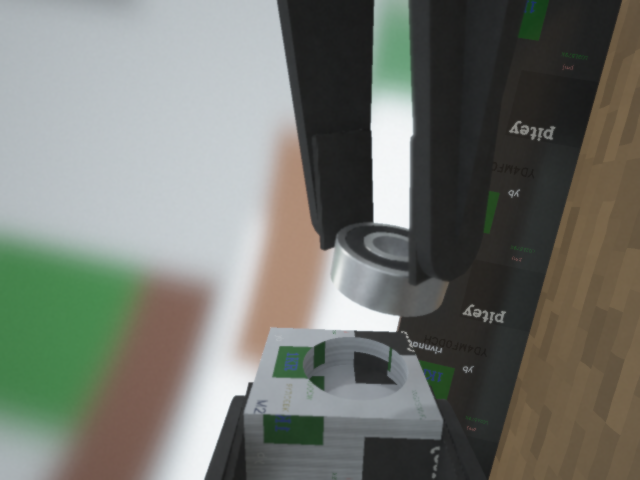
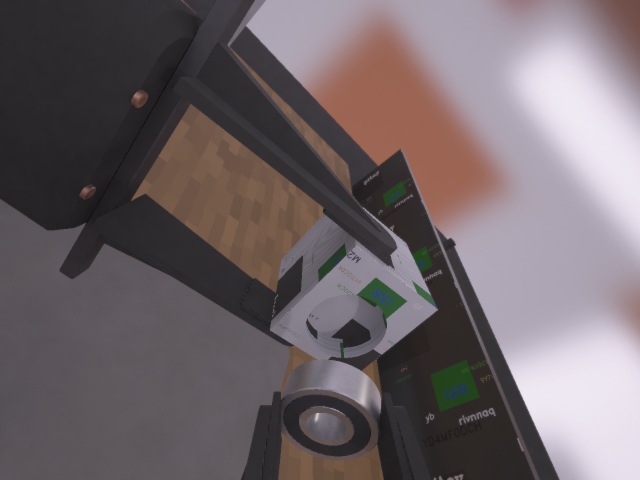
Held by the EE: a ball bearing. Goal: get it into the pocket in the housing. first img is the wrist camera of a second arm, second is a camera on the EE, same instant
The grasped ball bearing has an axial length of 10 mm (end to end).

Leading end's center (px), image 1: (385, 281)
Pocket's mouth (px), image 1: (355, 364)
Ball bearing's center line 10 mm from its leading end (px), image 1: (394, 245)
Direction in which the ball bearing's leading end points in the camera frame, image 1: [-0.14, 0.90, 0.42]
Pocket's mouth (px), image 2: (346, 327)
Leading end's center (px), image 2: (332, 396)
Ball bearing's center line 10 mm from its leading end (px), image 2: (326, 426)
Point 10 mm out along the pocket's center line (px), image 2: (348, 348)
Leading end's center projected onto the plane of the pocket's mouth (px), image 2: (329, 335)
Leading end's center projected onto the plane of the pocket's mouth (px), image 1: (379, 370)

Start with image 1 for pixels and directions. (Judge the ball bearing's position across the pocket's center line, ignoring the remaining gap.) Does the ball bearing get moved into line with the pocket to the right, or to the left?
left

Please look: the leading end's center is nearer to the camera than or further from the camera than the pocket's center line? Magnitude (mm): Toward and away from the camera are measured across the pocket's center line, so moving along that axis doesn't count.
1.5 mm nearer

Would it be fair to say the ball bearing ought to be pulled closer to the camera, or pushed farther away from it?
pushed

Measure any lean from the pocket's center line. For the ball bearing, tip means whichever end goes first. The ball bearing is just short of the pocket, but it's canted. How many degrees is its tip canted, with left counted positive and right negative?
+8°

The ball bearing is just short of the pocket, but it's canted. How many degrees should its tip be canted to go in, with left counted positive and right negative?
-8°

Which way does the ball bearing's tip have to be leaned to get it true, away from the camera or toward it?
Toward

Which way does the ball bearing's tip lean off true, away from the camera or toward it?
Away

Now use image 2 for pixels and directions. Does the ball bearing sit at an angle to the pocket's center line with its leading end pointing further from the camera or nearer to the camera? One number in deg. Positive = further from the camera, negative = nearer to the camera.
2
